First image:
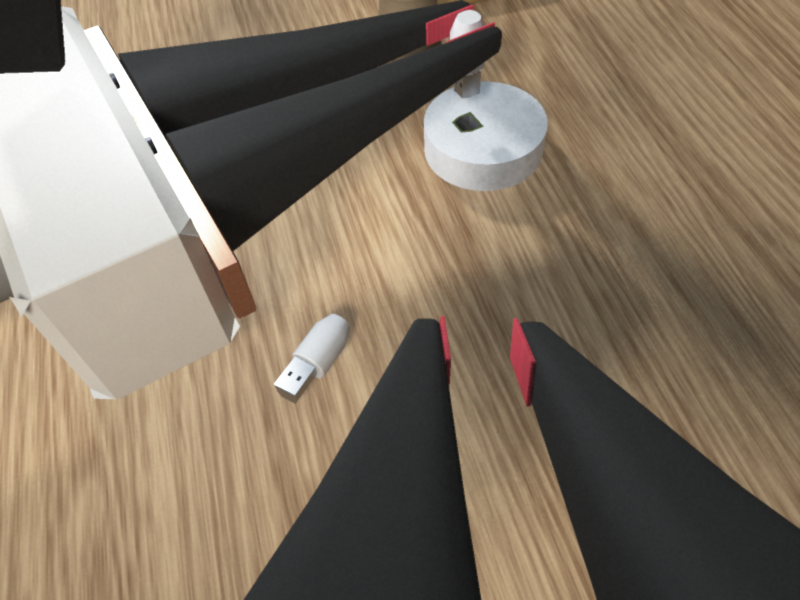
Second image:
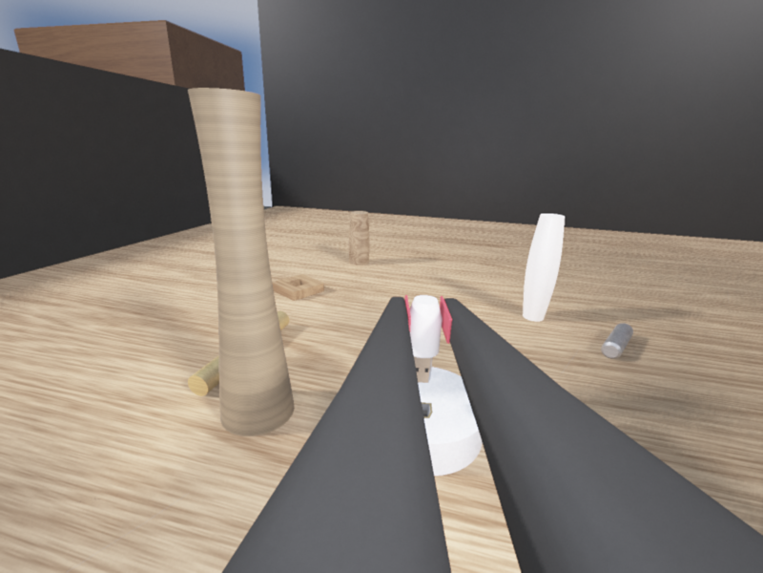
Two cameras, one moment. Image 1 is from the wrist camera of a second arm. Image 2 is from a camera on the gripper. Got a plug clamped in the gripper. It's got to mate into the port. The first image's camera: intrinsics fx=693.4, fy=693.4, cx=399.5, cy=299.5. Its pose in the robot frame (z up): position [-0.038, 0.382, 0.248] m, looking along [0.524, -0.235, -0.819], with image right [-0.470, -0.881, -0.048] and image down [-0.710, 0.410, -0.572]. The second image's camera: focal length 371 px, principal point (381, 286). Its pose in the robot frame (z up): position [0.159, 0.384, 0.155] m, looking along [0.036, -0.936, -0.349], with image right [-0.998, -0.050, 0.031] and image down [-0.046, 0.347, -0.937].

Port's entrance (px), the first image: (466, 123)
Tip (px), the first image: (466, 91)
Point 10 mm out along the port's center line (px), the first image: (467, 103)
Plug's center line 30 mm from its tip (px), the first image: (468, 21)
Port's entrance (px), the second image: (419, 409)
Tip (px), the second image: (419, 377)
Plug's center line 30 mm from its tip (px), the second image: (425, 304)
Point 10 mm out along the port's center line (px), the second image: (421, 388)
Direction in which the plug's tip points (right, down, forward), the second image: [-0.03, 0.94, 0.35]
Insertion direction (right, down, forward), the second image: [-0.03, 0.94, 0.35]
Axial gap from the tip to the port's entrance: 15.2 mm
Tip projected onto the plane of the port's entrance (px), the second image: (417, 410)
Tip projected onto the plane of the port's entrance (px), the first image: (464, 122)
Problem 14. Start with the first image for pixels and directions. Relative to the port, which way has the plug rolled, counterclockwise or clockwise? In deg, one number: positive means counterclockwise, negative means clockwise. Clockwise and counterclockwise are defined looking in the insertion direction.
3
